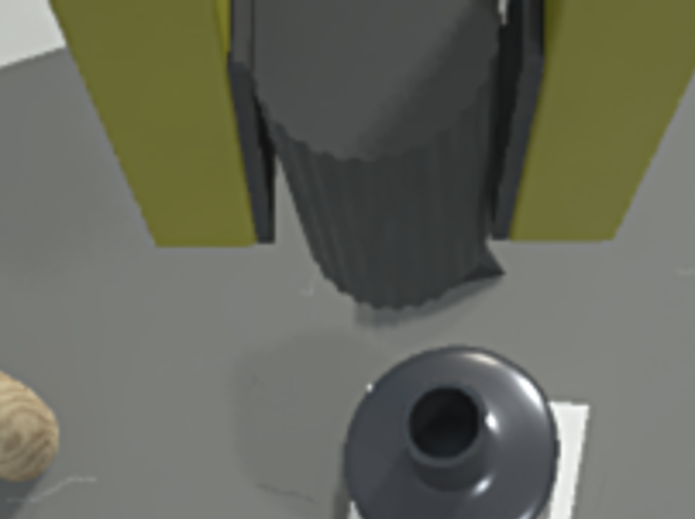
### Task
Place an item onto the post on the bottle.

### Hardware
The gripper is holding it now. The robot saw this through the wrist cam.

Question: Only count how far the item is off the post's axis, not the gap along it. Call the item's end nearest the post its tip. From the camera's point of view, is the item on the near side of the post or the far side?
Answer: The far side.

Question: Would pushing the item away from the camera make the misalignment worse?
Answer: Yes

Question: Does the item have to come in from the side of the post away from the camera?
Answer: Yes
